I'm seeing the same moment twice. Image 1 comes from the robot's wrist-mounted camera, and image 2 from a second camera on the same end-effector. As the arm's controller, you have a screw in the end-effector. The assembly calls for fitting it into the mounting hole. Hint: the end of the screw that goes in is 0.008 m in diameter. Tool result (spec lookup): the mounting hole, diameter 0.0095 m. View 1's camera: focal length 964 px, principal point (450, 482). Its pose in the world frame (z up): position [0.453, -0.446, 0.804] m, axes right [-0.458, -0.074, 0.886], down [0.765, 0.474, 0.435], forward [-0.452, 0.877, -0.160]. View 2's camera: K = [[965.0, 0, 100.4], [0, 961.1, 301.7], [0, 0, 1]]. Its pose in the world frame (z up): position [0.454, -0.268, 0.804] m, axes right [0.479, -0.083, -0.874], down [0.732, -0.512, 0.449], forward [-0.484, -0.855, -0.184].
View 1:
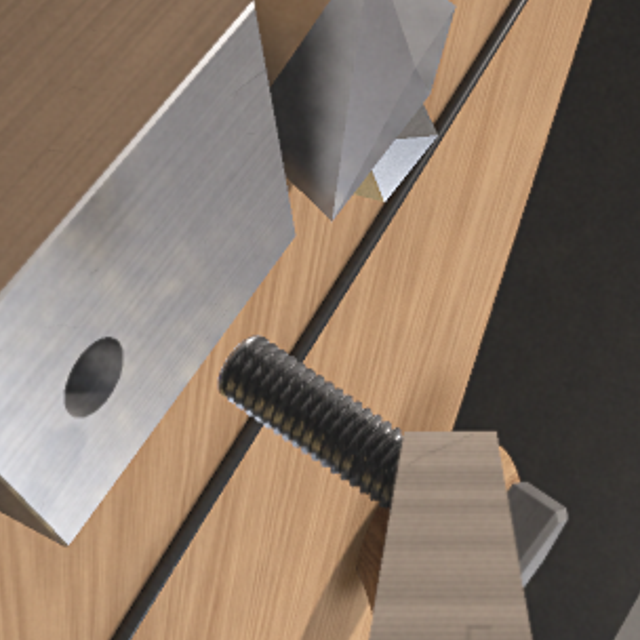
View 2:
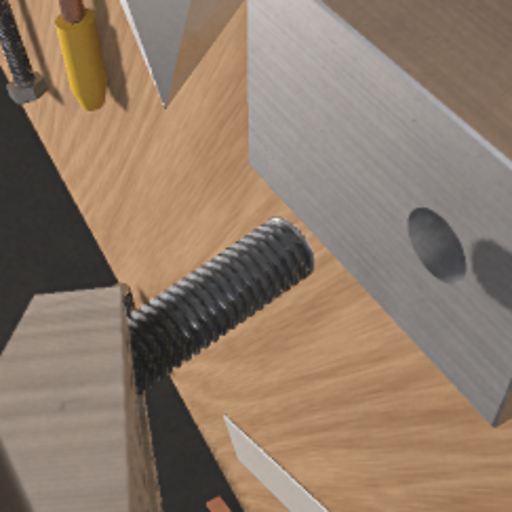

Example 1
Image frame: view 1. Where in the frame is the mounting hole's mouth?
(94, 378)
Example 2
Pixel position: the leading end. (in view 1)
(240, 364)
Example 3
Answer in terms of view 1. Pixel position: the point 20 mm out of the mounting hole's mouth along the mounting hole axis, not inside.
(255, 459)
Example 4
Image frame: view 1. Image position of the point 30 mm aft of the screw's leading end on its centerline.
(467, 520)
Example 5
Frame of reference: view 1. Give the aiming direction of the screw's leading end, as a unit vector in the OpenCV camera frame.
[-0.81, -0.55, 0.20]
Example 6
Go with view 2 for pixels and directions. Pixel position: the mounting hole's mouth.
(436, 246)
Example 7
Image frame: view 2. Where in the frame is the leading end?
(292, 245)
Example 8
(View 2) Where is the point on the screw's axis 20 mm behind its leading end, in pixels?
(152, 342)
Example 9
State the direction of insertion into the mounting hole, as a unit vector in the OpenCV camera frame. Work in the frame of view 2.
[0.87, -0.45, 0.18]
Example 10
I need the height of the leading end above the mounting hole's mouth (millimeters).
13 mm
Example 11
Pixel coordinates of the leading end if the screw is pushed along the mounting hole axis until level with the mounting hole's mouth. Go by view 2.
(385, 197)
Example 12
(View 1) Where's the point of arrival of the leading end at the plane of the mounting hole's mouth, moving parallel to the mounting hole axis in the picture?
(142, 316)
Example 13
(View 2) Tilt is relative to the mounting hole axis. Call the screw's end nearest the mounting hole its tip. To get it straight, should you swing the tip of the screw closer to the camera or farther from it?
closer
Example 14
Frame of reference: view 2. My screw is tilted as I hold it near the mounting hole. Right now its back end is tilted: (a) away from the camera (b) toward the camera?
b
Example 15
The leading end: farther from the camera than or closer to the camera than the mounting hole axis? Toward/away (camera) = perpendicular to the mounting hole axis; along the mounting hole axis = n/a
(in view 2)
Farther
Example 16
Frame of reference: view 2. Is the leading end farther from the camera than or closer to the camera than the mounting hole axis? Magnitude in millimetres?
Farther, 4 mm
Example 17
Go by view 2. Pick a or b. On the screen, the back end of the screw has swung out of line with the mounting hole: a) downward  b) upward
a
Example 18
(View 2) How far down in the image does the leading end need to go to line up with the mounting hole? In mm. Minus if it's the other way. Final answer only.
8
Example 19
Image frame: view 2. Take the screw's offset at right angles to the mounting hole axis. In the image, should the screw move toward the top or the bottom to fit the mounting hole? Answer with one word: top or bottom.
bottom
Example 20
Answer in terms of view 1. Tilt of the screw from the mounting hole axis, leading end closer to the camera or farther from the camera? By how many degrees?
Farther, 2°
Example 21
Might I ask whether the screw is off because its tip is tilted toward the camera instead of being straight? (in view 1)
No
